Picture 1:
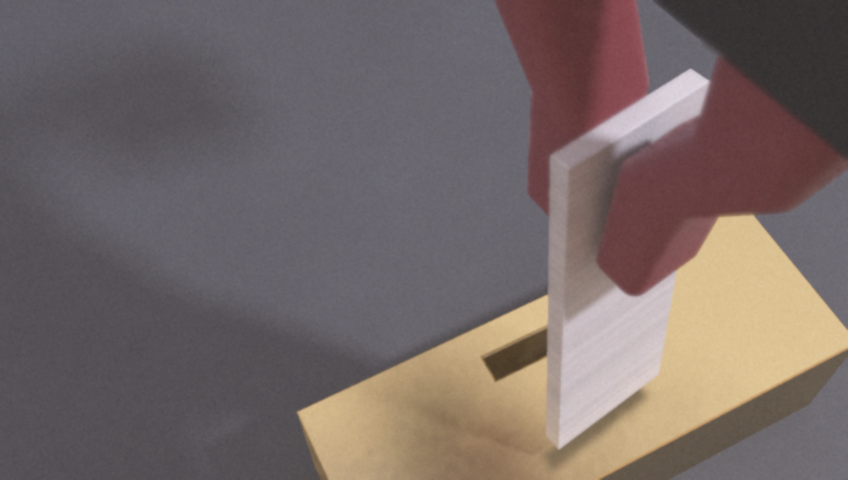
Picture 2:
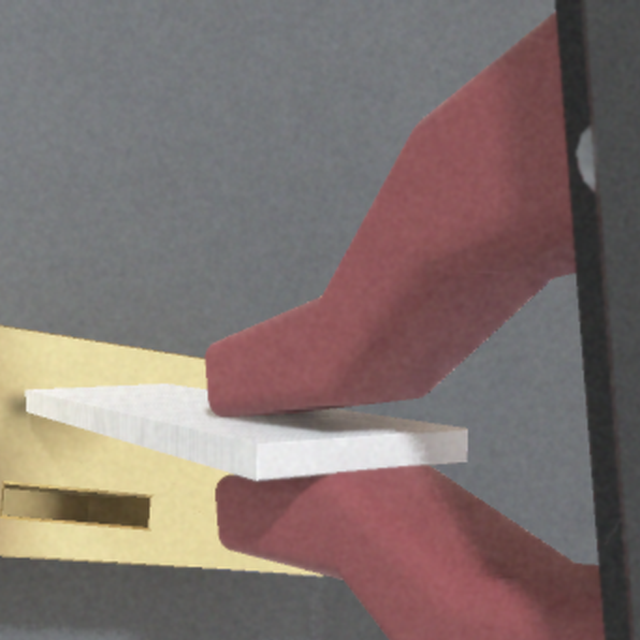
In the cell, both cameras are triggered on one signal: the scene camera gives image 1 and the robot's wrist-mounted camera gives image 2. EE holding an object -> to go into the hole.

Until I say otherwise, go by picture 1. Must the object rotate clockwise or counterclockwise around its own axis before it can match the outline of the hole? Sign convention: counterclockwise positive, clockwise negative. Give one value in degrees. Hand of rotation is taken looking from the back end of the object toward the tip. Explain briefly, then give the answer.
Across its tip, its midline runs from [596, 399] to [609, 411]
Matched to the hole, that would run from [598, 398] to [608, 412]
So it's rolled about 10° counterclockwise
Answer: -10
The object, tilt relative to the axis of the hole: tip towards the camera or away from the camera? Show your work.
If it were straight, the object would be seen about 24° from end-on
It's seen about 31° from end-on
Its back end leans 31 - 24 = 7° away from the camera, so its tip points towards the camera
Answer: towards
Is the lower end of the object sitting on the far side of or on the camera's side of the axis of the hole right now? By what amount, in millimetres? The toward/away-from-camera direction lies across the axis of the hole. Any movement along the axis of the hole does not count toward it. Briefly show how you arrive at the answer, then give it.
Picture 1: tip at [603, 405], hole at [548, 339]
Picture 2: tip at [97, 397], hole at [79, 506]
Let g be the gap along the axis, d the offset away from picture 1's camera, and s the offset to the right in picture 1
s ≈ 14.7 mm
In picture 1 it looks -10.9 mm out along the axis: 0.45 g + 0.89 d - 0.07 s = -10.9
In picture 2 it looks 2.3 mm out along the axis: 0.37 g - 0.68 d - 0.63 s = 2.3
Solving: g = 5.6 mm, d = -13.9 mm
Answer: camera's side, 13.9 mm
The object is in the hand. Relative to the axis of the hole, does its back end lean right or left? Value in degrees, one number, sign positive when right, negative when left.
-6
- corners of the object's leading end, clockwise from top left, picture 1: [545, 436], [645, 363], [658, 375], [558, 450]
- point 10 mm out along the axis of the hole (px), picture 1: [552, 319]
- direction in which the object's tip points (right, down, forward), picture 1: [0.09, 0.64, 0.76]
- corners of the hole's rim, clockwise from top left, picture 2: [5, 483], [152, 497], [149, 527], [2, 515]
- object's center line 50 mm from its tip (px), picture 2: [228, 424]
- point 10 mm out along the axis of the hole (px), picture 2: [100, 507]
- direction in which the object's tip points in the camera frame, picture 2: [-0.39, -0.12, 0.91]
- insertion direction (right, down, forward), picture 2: [-0.41, 0.04, 0.91]
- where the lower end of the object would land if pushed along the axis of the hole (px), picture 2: [86, 399]
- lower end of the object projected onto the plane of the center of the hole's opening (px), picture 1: [599, 415]
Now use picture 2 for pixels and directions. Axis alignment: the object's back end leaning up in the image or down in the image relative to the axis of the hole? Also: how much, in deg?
down, 9 degrees
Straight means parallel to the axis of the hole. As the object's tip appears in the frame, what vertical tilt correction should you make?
Tip tilted down
